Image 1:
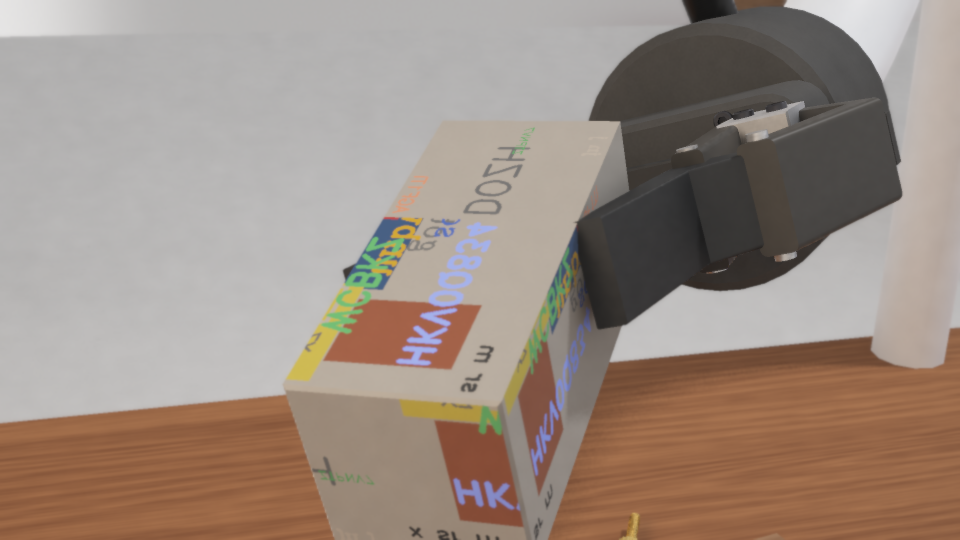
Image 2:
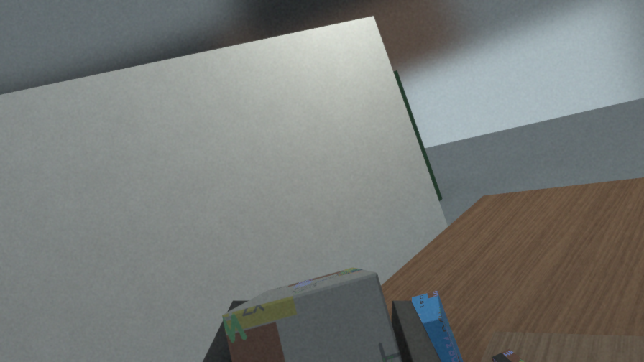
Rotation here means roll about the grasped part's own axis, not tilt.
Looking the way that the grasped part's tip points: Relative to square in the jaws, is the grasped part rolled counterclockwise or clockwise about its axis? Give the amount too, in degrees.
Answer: Counterclockwise, 14.9°

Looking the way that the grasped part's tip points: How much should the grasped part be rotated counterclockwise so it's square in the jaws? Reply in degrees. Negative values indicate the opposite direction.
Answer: -14.9
